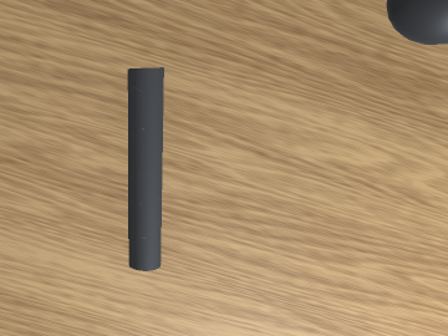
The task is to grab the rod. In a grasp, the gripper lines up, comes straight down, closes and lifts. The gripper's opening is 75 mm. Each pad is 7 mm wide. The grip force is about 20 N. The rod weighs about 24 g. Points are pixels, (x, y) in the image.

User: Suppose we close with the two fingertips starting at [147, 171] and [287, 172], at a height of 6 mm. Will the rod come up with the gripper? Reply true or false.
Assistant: false
